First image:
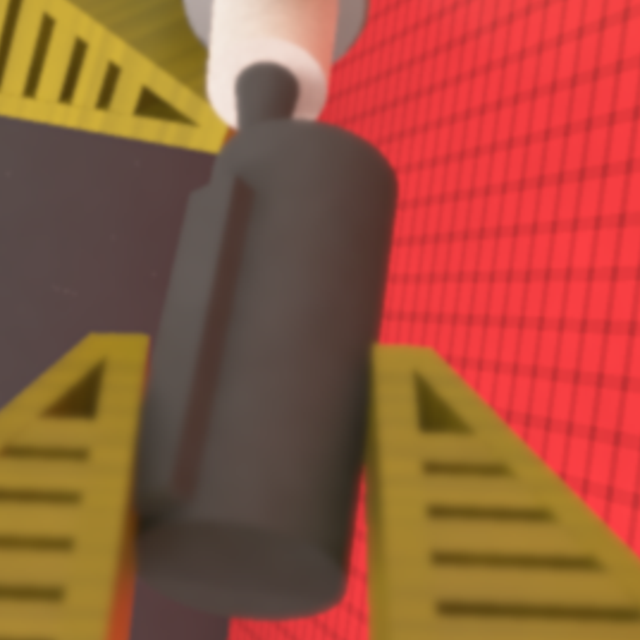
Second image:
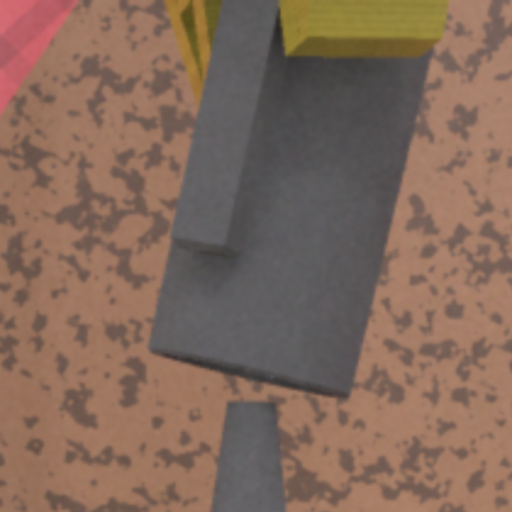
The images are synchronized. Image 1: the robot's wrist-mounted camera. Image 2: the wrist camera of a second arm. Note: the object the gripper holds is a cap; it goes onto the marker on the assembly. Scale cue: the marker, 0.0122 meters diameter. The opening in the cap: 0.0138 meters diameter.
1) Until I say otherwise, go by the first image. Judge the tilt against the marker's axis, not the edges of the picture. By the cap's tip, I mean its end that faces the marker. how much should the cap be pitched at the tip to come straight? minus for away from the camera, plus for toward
-11°
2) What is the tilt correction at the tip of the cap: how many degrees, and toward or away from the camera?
11° away from the camera
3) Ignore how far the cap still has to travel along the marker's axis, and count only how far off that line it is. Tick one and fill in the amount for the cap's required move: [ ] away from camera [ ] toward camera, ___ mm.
Toward camera, 0.8 mm
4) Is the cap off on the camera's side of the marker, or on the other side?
the other side
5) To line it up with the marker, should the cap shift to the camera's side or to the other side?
the camera's side
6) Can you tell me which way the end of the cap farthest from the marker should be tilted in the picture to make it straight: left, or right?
Right
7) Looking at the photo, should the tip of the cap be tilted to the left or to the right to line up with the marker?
To the left.
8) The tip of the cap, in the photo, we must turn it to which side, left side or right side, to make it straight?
left
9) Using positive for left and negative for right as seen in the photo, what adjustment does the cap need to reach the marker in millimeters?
+4.3 mm
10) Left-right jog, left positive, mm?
4.3 mm
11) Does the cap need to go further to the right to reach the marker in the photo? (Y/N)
N
